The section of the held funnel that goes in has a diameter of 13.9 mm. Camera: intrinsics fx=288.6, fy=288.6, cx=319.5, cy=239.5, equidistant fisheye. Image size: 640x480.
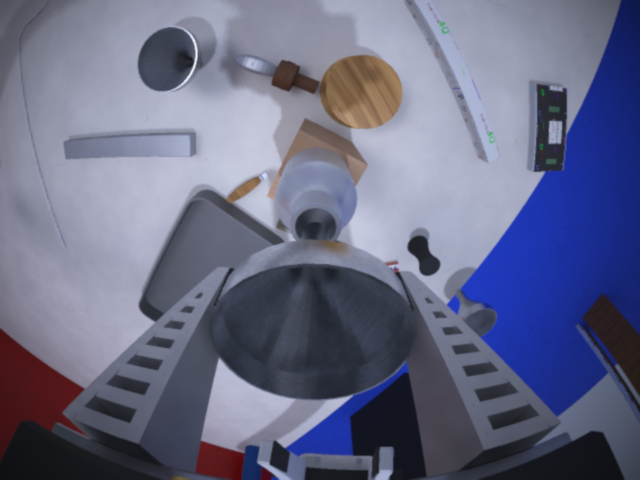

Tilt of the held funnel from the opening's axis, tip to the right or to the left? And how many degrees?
0°
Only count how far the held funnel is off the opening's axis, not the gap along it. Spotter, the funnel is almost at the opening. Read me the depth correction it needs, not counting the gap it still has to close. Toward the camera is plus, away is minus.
+2.2 mm
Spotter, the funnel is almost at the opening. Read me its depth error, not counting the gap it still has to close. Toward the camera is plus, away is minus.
-2.2 mm
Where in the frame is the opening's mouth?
(315, 227)
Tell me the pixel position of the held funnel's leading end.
(315, 233)
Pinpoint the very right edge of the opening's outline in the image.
(336, 227)
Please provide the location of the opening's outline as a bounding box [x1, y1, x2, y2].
[295, 208, 336, 245]
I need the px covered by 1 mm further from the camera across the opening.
2.0
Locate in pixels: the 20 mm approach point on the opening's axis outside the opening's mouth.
(315, 250)
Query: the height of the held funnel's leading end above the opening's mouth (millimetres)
1.5 mm
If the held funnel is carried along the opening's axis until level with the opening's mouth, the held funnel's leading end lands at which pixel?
(315, 231)
